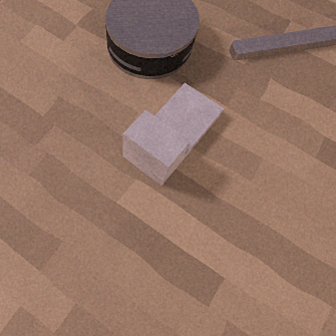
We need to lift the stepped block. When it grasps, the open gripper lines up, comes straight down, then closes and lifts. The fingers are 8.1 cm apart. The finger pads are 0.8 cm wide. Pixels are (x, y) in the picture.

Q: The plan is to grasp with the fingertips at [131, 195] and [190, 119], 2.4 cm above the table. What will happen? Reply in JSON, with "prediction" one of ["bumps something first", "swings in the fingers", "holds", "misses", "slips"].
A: {"prediction": "holds"}
